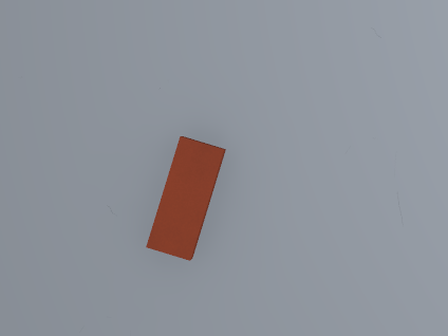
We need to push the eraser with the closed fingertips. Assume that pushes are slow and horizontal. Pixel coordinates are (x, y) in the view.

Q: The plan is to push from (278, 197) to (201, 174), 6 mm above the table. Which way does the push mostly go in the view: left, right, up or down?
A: left

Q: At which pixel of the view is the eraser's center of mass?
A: (186, 197)

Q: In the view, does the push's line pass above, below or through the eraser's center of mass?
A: Above it

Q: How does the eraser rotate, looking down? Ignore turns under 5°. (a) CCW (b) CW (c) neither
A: a
